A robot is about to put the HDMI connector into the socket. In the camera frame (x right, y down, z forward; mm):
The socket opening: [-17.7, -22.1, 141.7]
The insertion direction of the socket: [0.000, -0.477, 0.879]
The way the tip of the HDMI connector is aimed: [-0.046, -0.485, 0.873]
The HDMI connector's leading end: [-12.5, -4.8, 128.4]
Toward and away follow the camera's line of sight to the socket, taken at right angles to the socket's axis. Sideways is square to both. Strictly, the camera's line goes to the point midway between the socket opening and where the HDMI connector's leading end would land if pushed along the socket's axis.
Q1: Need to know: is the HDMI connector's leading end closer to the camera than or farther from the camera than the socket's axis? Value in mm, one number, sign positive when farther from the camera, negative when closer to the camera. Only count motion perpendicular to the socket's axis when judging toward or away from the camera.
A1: 7
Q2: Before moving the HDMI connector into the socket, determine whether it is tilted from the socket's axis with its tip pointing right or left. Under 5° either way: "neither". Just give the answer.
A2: neither
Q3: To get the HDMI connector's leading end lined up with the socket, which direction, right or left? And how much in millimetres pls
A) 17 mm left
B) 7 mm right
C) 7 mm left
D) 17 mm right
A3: C
